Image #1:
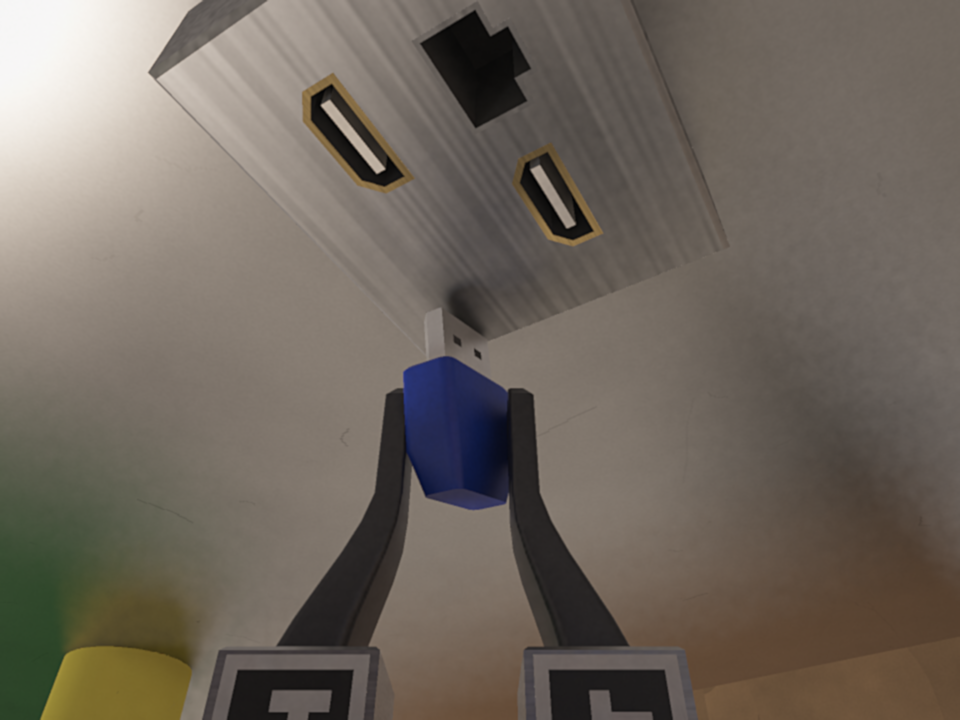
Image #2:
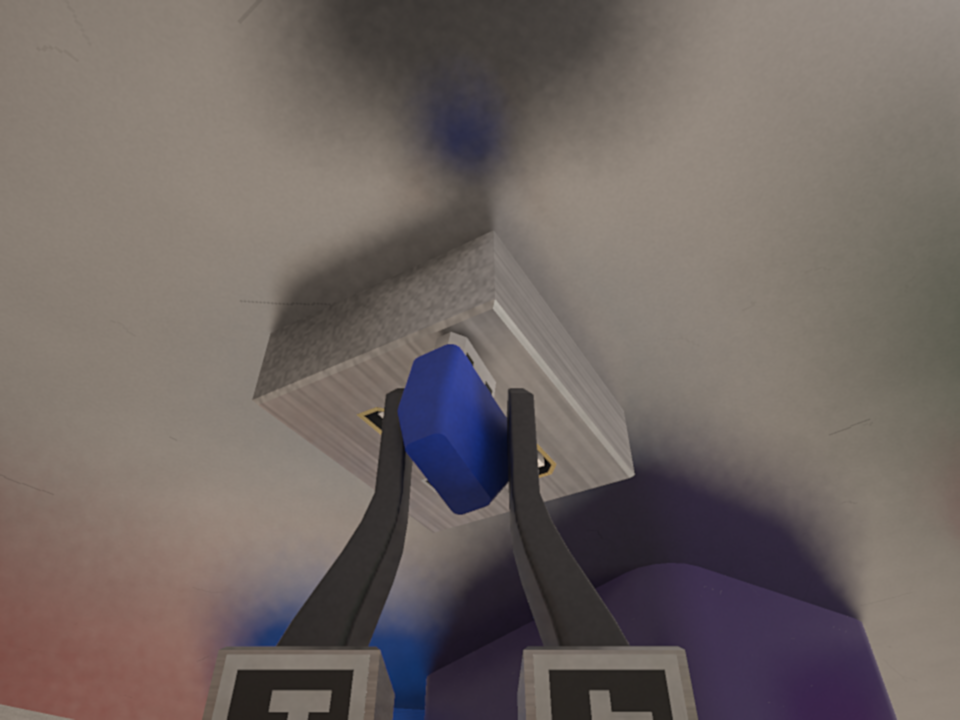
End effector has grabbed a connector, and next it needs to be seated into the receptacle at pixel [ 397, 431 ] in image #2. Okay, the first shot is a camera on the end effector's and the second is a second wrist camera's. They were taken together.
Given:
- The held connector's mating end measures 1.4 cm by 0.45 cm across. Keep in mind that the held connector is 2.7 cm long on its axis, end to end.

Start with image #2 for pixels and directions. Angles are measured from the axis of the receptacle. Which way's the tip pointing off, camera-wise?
Away from the camera.
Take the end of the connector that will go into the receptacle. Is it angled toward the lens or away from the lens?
Away from the lens
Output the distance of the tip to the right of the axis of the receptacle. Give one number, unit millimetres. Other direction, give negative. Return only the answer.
12.2
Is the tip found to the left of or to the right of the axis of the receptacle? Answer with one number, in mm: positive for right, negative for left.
12.2
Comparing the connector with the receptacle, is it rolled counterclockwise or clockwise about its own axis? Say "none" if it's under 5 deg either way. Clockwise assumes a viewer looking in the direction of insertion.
none
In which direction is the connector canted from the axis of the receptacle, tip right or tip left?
right
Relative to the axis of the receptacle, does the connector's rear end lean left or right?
left
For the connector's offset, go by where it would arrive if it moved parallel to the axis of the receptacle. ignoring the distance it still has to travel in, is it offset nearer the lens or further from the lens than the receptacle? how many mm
nearer the lens, 23.6 mm
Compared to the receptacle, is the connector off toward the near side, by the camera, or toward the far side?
Toward the near side, 23.6 mm.
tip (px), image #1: (453, 327)
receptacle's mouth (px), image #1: (554, 201)
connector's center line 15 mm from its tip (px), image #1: (460, 417)
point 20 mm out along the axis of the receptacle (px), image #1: (566, 306)
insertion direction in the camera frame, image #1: [0.00, -0.75, 0.66]
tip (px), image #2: (470, 364)
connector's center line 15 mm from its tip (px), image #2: (459, 419)
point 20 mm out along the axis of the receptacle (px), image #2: (388, 525)
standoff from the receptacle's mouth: 2.1 mm
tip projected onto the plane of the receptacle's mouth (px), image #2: (470, 354)
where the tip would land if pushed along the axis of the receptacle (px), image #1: (453, 317)
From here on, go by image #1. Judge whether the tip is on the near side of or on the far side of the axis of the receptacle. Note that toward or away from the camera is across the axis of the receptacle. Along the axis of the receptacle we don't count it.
far side
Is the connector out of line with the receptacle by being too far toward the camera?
No
